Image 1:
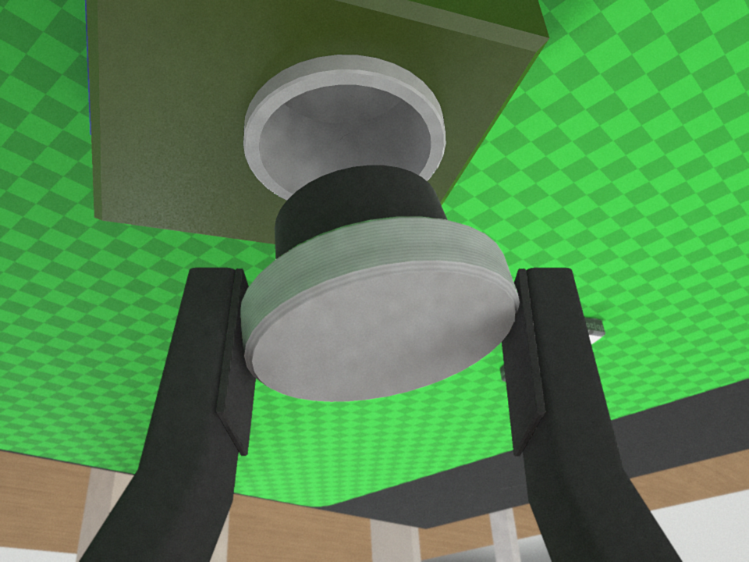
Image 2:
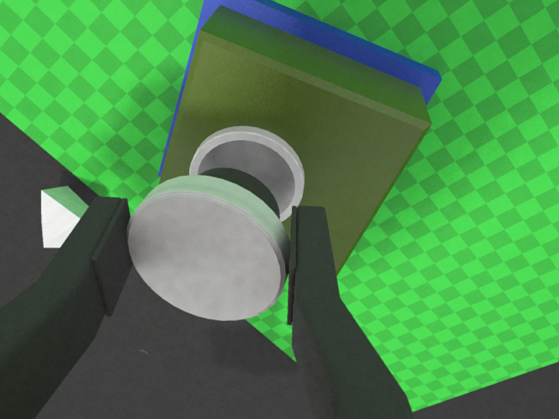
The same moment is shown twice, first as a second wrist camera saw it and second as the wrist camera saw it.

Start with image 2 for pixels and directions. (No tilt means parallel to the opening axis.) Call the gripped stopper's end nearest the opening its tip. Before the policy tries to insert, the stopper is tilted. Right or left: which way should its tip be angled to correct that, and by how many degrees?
Left, 8 degrees
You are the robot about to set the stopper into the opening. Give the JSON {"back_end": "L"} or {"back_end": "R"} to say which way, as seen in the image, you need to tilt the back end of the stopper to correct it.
{"back_end": "R"}
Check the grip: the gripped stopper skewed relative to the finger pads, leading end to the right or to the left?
right
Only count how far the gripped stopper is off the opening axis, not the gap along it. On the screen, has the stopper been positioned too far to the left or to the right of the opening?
It has been positioned too far to the left.
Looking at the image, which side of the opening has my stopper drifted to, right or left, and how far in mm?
Left, 1.6 mm
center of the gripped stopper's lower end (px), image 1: [357, 222]
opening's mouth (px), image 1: [345, 151]
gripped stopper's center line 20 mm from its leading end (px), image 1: [381, 326]
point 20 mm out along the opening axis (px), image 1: [350, 243]
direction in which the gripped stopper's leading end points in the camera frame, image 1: [-0.20, -0.83, 0.51]
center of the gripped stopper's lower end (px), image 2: [232, 210]
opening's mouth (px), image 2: [245, 184]
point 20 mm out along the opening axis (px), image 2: [234, 223]
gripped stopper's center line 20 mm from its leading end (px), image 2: [207, 255]
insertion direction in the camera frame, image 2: [0.09, -0.58, 0.81]
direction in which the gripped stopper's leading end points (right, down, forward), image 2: [0.23, -0.57, 0.79]
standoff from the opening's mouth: 15.2 mm
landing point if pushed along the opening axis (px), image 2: [241, 181]
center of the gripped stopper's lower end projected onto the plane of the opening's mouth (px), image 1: [354, 154]
